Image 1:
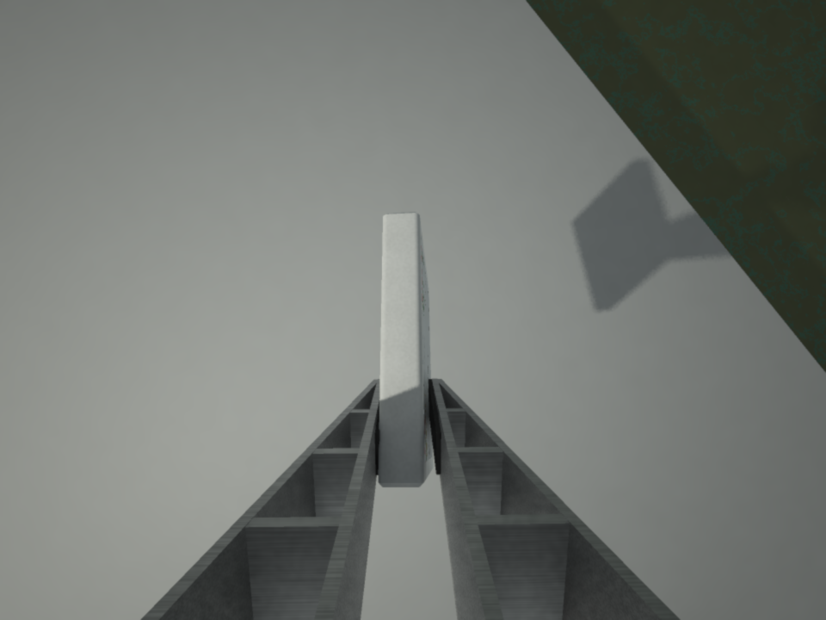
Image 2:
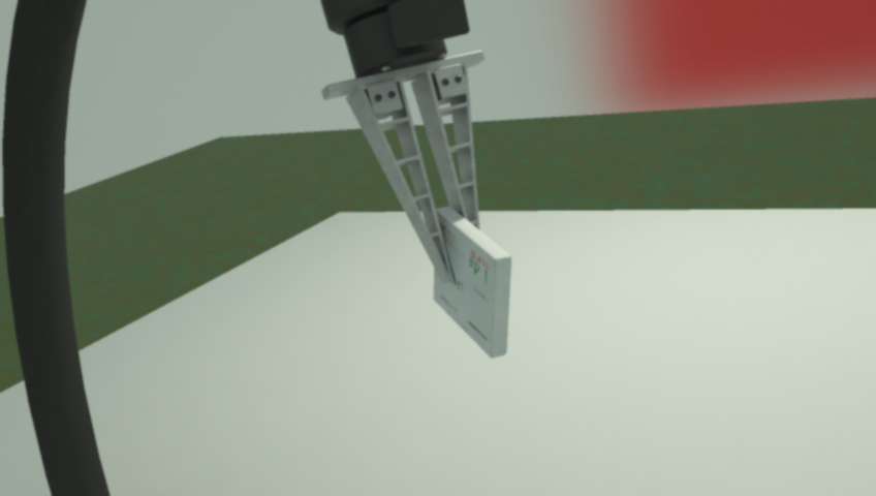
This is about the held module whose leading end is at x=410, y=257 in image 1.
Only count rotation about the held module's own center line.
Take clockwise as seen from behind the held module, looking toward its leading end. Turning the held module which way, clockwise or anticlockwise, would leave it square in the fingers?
Clockwise
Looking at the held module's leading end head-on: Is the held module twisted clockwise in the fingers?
Yes
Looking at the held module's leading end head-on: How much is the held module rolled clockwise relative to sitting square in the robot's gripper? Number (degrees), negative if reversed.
6
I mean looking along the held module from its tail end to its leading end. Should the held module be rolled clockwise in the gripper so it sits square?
Yes
